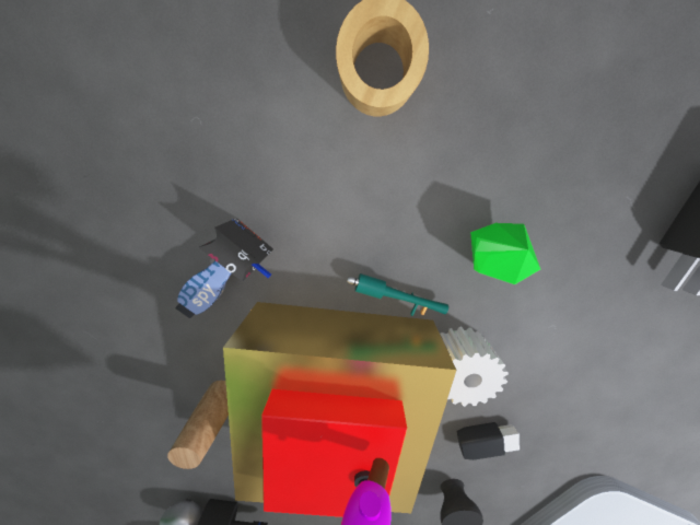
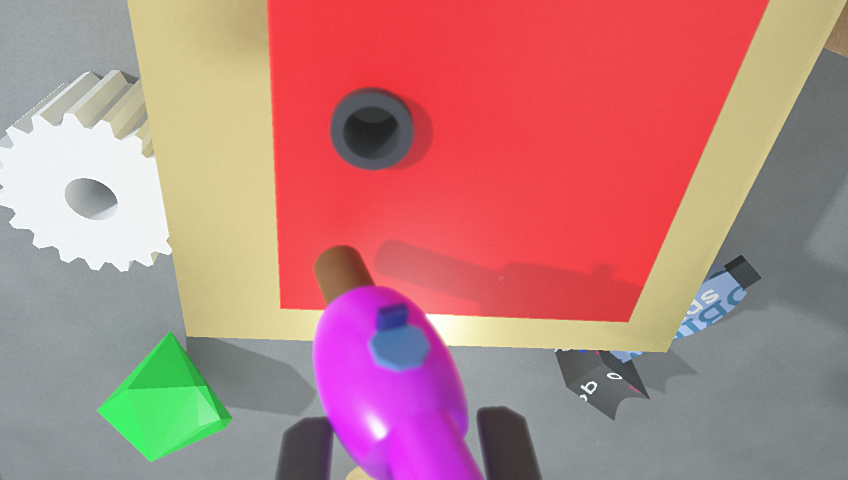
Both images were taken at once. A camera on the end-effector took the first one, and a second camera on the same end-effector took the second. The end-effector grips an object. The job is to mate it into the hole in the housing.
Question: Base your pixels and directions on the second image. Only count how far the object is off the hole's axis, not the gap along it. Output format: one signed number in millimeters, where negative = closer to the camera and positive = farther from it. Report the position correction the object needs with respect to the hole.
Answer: -19.9

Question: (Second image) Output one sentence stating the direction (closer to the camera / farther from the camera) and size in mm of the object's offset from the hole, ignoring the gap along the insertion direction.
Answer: The object is 19.9 mm farther from the camera.

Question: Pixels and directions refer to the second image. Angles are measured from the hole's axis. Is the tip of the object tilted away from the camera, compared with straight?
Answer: No

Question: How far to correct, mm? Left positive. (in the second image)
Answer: -3.7 mm

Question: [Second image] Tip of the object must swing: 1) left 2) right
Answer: 2
